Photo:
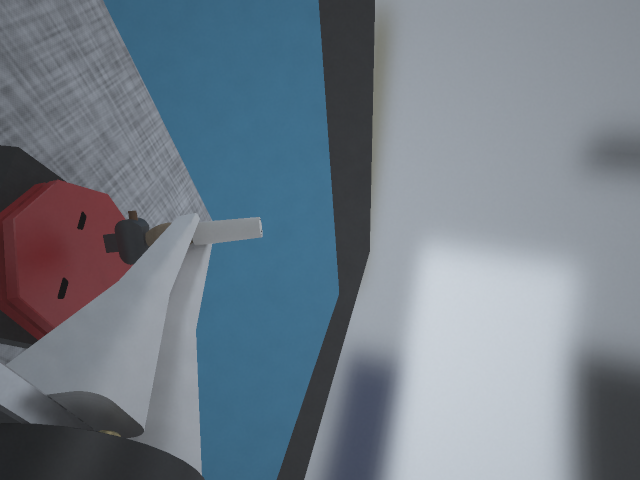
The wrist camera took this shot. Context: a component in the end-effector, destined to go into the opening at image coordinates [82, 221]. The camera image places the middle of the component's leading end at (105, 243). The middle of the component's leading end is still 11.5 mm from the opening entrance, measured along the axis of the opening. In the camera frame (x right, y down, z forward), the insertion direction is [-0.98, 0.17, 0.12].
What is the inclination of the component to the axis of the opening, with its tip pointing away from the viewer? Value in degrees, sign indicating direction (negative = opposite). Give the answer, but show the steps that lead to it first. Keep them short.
If it were straight, the component would be seen about 52° from end-on
It's seen about 59° from end-on
Its back end leans 59 - 52 = 7° away from the viewer, so its tip points toward the viewer
Answer: -7
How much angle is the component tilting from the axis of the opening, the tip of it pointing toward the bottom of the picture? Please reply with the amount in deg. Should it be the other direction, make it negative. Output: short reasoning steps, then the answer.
Tip at (105, 243)
50 mm back along its center line: (216, 231)
If it were straight, that would be at (210, 224)
The difference has a component of 9.0 px toward the bottom of the picture
At about 2.28 px/mm, that's 9.0 / 2.28 = 3.9 mm
Its back end leans asin(3.9 / 50) = 4° that way, so its tip points toward the top of the picture
Answer: -4
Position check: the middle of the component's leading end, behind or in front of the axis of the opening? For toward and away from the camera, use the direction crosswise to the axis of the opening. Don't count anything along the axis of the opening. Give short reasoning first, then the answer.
Tip at (105, 243), opening at (82, 221)
Gap along the axis ≈ 11.5 mm
Pushed straight in, it lands at (82, 247)
Its miss has a component of 6.6 px toward the viewer
Scale that way ≈ 1.72 px/mm
Offset = 6.6 / 1.72 = 3.8 mm
Answer: in front
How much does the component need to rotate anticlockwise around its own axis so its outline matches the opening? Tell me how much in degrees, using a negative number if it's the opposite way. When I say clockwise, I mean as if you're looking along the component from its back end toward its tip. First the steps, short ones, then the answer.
Across its tip, its midline runs from (104, 234) to (107, 252)
Matched to the opening, that would run from (107, 235) to (104, 251)
So it's rolled about 37° anticlockwise
Answer: -37
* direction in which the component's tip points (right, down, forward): [-0.99, 0.11, -0.01]
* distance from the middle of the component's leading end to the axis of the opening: 12.4 mm
